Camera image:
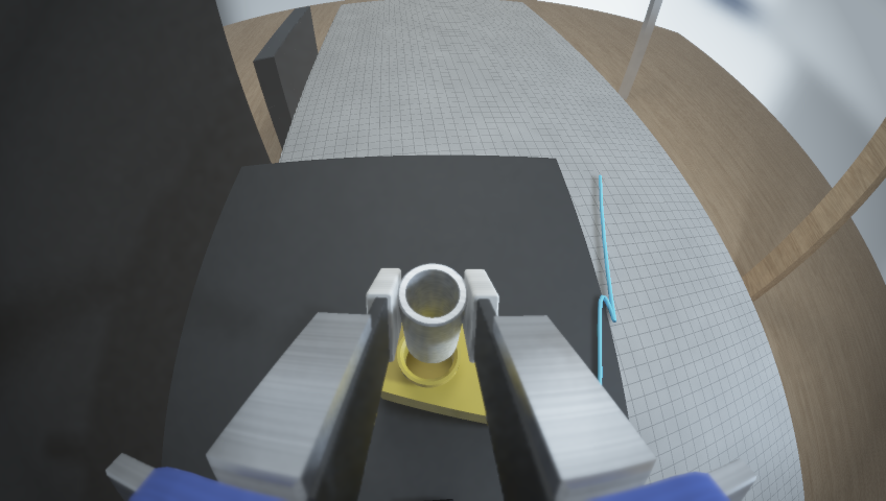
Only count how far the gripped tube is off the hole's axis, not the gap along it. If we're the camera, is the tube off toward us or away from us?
away from us
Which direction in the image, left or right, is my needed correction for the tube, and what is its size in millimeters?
Left, 1.5 mm
